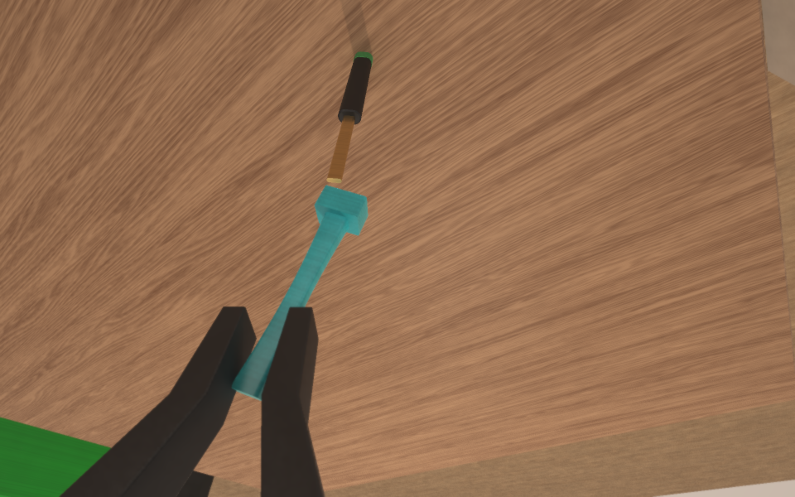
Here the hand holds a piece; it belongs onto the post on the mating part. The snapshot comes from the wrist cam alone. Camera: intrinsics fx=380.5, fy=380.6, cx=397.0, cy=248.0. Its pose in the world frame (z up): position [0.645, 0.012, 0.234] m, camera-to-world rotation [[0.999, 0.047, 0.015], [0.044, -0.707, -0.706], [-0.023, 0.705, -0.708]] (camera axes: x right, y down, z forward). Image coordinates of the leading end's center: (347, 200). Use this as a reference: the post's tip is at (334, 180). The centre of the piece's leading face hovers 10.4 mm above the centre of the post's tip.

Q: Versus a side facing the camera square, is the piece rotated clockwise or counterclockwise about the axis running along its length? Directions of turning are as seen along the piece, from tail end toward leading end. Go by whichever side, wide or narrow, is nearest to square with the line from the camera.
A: Counterclockwise
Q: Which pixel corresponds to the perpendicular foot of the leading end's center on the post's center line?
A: (329, 198)
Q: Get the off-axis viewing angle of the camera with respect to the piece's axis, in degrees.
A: 57 deg
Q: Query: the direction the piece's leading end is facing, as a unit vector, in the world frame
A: [0.29, 0.23, -0.93]
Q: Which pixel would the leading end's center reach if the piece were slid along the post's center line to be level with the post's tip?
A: (350, 182)
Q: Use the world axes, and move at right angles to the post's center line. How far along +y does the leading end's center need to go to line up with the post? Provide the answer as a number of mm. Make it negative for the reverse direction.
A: 1
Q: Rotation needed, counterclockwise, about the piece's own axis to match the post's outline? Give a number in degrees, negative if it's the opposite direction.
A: -1
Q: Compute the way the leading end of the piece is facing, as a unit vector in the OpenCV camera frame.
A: [0.32, -0.80, 0.50]
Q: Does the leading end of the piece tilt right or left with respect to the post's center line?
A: Right
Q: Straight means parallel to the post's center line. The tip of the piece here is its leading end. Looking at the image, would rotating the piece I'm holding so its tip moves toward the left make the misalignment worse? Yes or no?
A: No
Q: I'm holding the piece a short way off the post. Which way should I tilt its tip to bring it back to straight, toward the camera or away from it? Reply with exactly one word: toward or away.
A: away
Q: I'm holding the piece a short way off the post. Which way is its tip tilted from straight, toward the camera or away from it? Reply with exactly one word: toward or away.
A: toward
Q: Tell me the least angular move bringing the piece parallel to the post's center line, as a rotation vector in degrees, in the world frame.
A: [-14, 17, 0]
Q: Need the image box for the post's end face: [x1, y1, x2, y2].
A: [326, 177, 341, 183]
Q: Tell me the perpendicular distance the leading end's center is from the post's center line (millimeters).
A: 6 mm
